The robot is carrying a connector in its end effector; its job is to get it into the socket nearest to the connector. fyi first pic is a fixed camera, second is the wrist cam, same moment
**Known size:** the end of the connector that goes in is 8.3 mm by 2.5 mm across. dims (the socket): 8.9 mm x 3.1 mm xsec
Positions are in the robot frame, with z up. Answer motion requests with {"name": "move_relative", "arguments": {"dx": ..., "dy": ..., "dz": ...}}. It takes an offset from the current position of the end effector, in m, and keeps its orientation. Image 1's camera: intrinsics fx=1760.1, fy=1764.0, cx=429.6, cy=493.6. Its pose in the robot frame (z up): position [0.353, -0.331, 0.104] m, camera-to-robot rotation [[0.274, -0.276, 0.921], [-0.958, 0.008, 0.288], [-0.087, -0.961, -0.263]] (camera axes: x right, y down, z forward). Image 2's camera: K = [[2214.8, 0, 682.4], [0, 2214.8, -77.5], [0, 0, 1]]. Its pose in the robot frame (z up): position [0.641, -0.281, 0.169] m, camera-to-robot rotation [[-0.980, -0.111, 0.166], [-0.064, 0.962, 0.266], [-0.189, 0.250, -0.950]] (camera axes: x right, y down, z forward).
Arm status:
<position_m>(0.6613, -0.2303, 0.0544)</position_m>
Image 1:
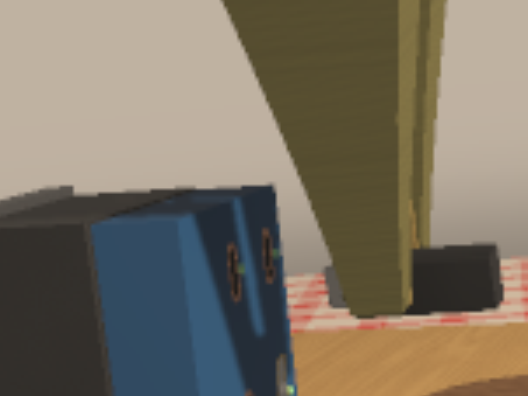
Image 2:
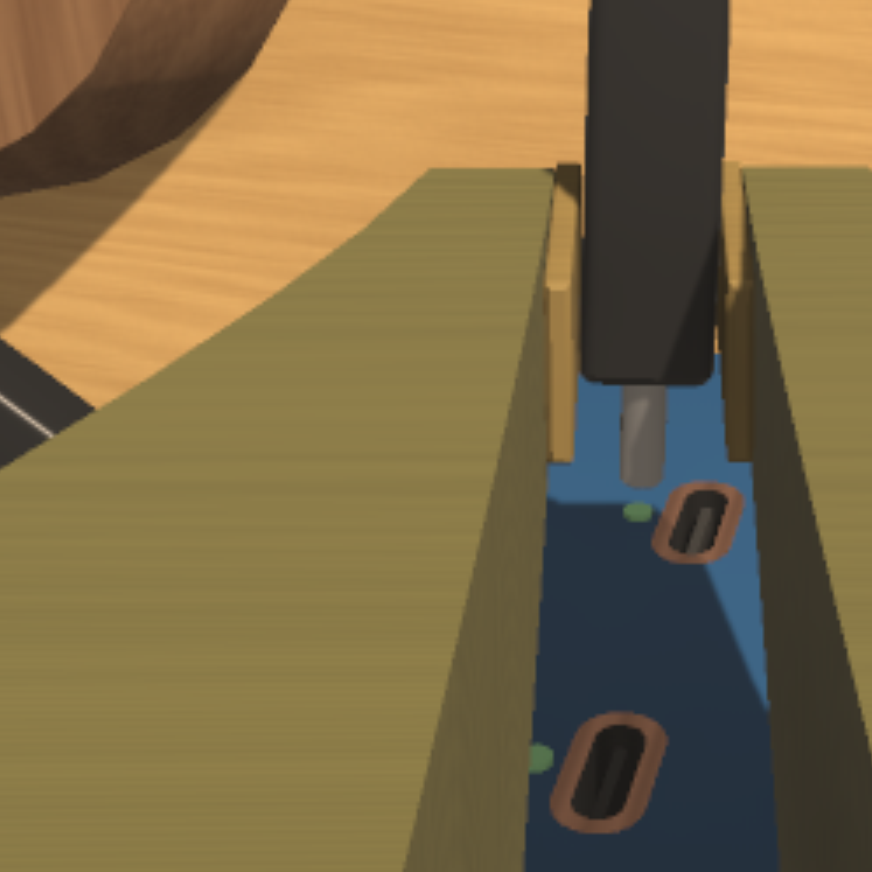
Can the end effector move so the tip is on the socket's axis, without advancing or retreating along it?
{"name": "move_relative", "arguments": {"dx": 0.0010, "dy": 0.0001, "dz": 0.0036}}
